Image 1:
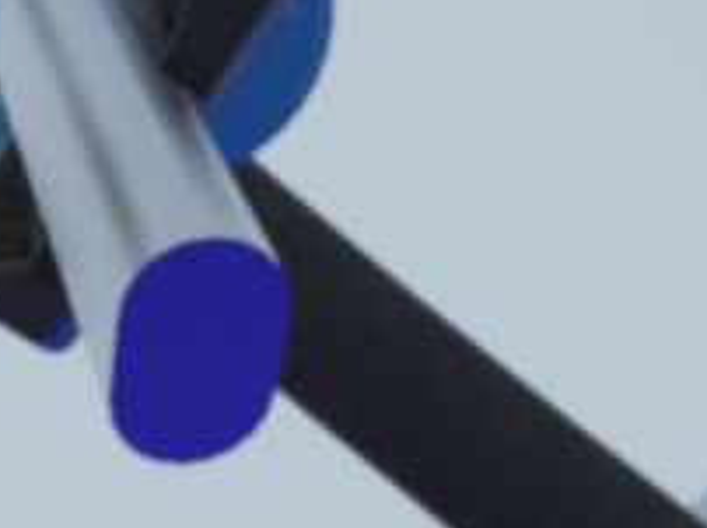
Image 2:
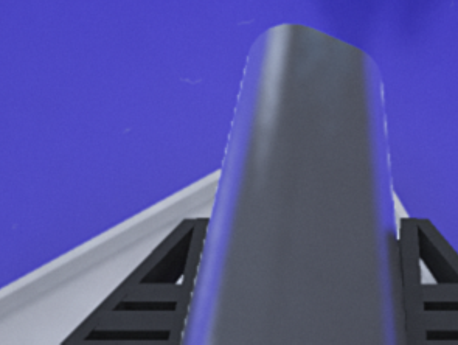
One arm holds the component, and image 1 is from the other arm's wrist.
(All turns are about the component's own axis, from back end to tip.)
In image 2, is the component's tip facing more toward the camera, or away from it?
Away
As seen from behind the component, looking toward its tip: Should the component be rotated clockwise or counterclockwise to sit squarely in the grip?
Counterclockwise
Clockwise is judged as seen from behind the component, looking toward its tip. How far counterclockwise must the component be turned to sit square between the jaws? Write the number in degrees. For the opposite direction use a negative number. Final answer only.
27
